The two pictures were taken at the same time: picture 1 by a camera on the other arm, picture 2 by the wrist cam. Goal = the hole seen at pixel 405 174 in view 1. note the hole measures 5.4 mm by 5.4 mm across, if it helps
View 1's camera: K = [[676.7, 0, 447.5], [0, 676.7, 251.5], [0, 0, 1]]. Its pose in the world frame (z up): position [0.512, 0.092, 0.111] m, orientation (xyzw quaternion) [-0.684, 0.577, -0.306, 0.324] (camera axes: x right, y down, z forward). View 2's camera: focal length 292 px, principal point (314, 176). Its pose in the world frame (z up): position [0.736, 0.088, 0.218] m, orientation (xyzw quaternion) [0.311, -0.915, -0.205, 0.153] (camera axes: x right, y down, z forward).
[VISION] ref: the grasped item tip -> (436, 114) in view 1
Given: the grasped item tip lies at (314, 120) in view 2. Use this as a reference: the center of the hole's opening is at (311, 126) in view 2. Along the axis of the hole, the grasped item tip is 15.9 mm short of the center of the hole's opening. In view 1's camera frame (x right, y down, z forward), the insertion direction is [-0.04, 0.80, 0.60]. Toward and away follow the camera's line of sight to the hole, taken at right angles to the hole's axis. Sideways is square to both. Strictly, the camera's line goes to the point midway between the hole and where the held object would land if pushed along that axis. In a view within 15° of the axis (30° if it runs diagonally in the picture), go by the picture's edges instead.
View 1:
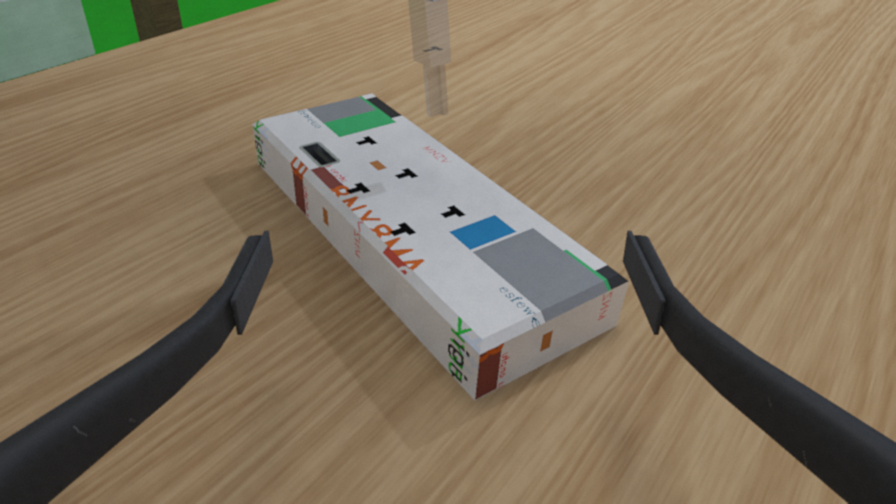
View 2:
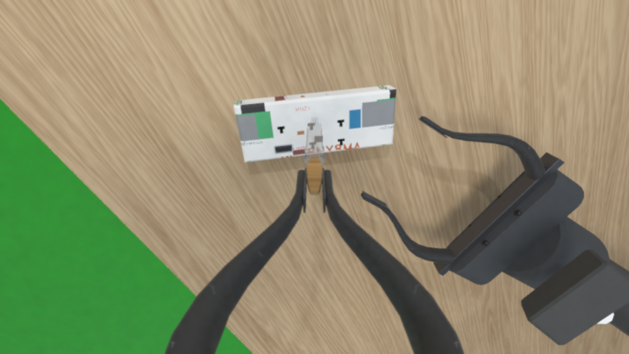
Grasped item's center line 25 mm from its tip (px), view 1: (428, 16)
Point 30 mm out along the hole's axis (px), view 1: (405, 69)
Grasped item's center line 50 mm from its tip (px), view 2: (314, 153)
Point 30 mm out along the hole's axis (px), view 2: (318, 141)
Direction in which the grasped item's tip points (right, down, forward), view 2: [0.00, -0.51, 0.86]
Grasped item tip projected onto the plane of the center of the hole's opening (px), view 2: (311, 113)
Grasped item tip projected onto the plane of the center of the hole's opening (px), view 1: (434, 166)
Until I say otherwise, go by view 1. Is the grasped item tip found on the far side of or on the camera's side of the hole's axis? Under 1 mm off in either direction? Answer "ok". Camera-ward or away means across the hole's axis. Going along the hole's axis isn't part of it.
Far side
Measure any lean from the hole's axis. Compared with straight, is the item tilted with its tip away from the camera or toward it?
It's tilted with its tip toward the camera.
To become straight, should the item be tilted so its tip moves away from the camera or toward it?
It should be tilted so its tip moves away from the camera.
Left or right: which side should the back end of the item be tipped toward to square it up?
Right
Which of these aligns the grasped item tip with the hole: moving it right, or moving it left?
Left
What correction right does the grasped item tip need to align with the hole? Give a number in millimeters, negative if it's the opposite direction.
-8.1
